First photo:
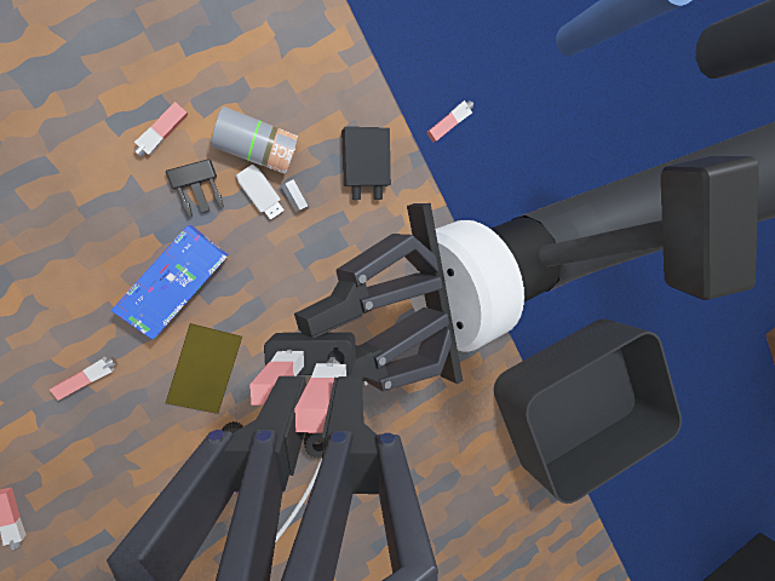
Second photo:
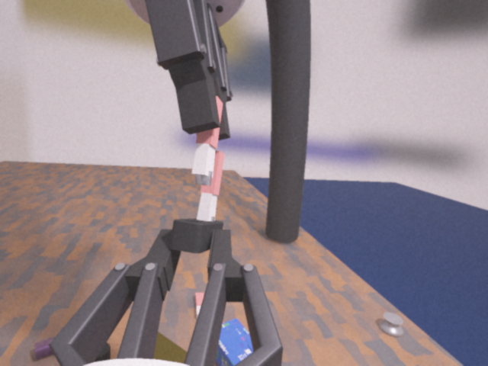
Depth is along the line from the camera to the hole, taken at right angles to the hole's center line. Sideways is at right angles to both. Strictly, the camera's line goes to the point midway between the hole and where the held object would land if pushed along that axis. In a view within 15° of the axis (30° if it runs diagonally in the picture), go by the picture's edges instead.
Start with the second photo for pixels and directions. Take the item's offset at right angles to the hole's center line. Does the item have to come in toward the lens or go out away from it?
out
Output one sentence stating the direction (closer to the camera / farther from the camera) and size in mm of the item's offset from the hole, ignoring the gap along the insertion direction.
The item is 2.5 mm closer to the camera.
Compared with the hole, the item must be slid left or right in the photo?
Left
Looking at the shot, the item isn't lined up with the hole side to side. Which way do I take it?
Left
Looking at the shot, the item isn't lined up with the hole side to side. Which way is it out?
Right
